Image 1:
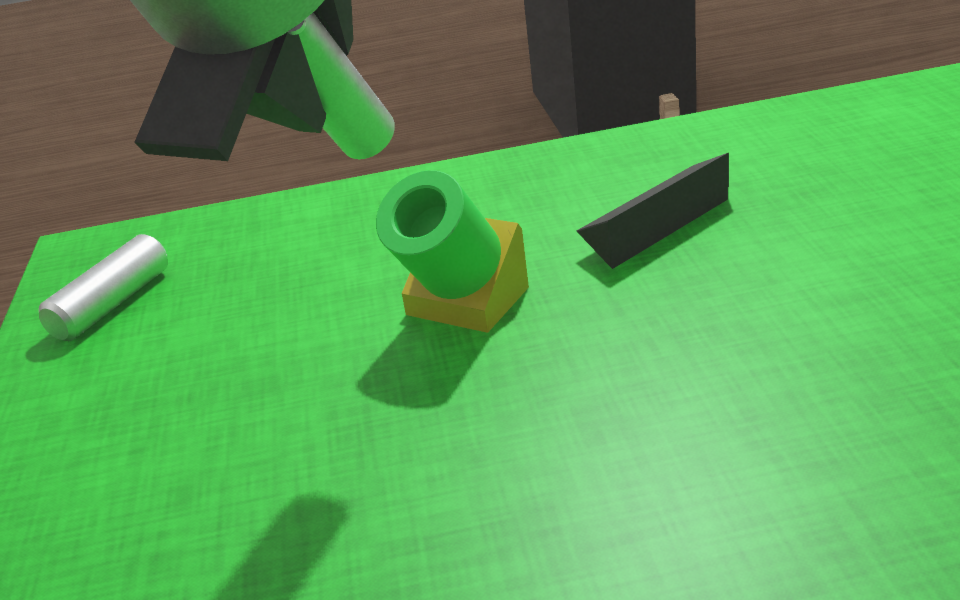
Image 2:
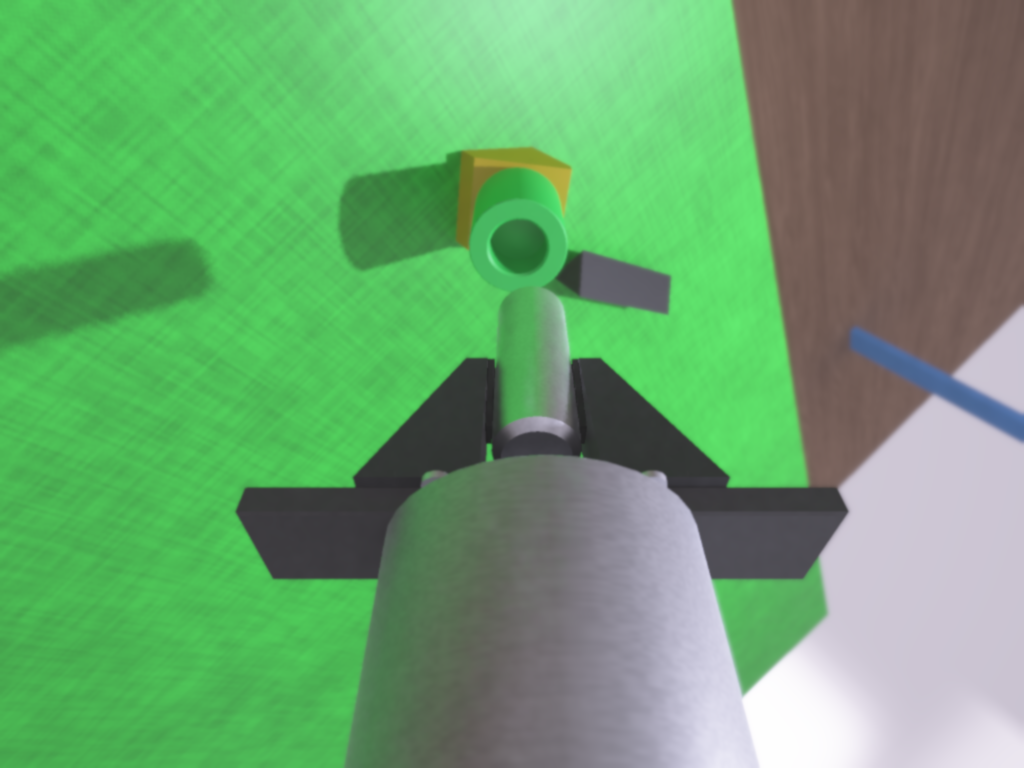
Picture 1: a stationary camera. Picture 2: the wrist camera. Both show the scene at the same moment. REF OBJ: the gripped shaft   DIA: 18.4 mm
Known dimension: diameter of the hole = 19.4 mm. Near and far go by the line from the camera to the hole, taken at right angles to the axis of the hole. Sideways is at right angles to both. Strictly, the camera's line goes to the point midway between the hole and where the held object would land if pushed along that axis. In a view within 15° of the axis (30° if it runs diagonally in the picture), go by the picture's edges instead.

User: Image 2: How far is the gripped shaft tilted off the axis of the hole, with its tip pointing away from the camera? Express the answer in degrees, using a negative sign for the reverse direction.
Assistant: -1
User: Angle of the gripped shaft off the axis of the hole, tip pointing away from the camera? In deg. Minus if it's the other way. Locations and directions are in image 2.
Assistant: -1
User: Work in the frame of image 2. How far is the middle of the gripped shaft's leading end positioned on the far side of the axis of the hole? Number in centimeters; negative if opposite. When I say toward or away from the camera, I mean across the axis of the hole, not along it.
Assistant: 0.2
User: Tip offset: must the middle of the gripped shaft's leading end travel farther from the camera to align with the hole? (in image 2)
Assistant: no
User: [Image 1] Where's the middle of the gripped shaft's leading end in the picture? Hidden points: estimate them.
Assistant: (370, 137)
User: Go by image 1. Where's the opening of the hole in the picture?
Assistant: (418, 211)
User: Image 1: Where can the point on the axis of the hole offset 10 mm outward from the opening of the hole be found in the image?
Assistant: (405, 196)
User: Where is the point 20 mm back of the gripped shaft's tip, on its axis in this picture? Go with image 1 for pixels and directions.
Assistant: (339, 99)
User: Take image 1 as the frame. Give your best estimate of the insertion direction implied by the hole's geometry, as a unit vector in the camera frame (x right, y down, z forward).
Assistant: [0.37, 0.42, 0.83]
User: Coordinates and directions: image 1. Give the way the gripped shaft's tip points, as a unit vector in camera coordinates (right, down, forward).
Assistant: [0.36, 0.42, 0.84]
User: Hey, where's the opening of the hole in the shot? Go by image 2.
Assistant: (518, 248)
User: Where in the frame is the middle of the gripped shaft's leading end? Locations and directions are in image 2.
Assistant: (530, 312)
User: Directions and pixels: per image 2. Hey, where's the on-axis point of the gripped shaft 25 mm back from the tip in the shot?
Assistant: (533, 363)
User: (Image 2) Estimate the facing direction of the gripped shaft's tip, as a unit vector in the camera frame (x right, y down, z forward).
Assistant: [0.01, -0.60, 0.80]
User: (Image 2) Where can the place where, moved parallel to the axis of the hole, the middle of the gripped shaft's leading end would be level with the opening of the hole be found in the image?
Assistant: (528, 253)
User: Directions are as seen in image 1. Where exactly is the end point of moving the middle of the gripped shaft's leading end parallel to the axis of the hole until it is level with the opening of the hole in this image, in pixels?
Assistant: (425, 202)
